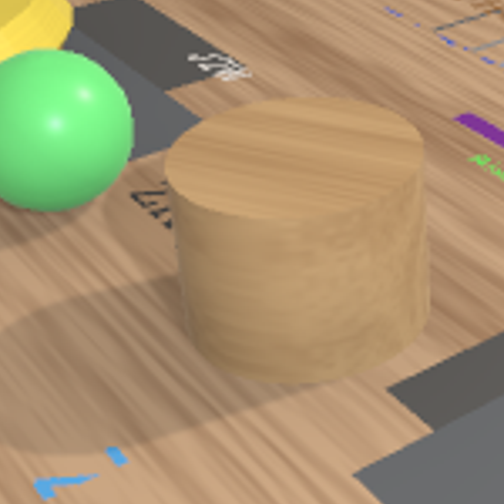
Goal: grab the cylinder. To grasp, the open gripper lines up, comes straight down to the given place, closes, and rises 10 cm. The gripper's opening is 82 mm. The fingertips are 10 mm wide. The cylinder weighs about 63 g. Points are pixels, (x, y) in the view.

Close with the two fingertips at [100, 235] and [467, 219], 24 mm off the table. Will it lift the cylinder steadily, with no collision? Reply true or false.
true
